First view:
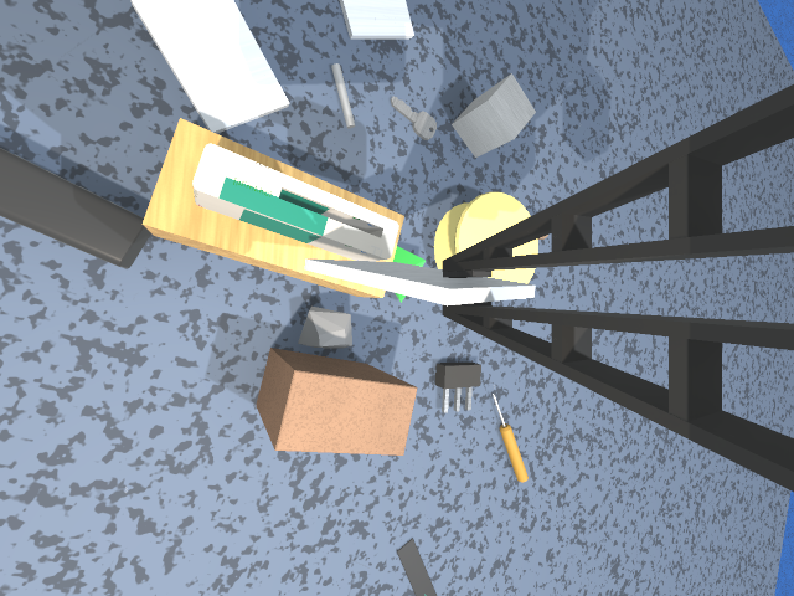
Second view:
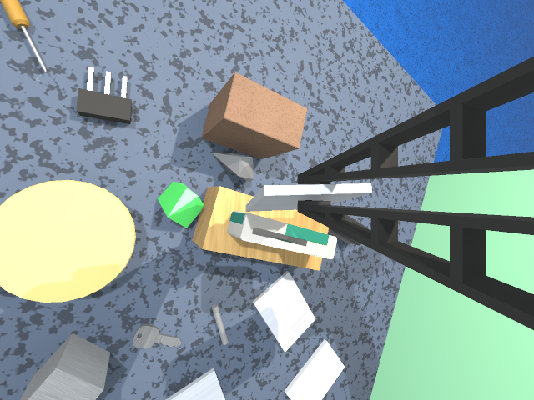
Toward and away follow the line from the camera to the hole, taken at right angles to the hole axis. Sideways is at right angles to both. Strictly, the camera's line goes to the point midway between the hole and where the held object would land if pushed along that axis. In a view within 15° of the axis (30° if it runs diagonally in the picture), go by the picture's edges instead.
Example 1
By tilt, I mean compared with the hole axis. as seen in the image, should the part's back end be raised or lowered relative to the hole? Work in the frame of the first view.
it should be raised.
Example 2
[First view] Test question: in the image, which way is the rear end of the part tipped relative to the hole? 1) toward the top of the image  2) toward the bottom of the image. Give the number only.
2
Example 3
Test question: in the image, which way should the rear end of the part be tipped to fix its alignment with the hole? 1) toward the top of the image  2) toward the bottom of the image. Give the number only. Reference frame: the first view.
1
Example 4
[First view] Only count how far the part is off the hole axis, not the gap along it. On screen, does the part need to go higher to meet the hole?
Yes
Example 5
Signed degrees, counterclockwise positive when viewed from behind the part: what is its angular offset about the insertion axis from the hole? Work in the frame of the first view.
+16.1
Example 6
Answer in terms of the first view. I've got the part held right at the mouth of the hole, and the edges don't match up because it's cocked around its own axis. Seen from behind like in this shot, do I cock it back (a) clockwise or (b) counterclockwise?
a
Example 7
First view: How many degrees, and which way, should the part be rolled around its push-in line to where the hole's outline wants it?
16.1° clockwise.
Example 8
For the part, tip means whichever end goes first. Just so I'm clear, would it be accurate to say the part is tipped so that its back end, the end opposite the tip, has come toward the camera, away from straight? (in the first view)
No
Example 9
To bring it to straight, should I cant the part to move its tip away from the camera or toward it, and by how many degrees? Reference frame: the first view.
Tip away from the camera, 12.2°
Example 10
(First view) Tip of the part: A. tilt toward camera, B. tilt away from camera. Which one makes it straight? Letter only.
B
